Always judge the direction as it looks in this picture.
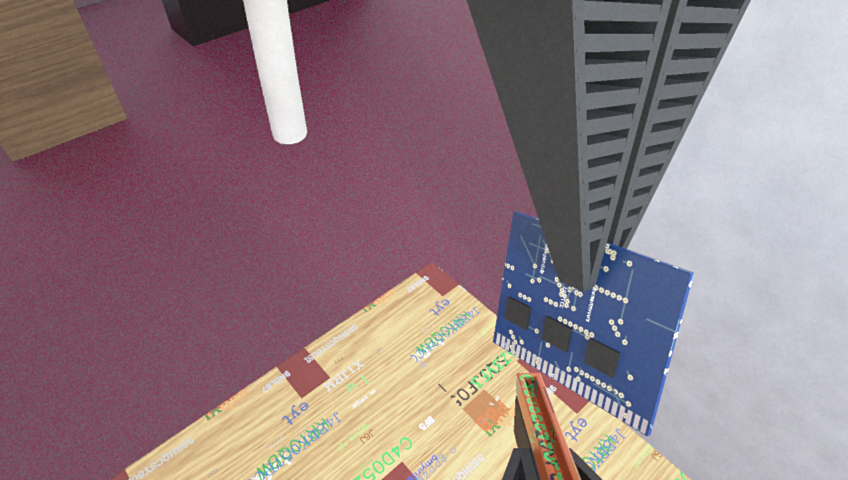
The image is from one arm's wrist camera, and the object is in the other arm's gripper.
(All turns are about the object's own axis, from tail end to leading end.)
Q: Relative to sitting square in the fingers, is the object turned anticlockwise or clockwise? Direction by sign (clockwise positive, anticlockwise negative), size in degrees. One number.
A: +0.2

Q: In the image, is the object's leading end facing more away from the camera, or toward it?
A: Away
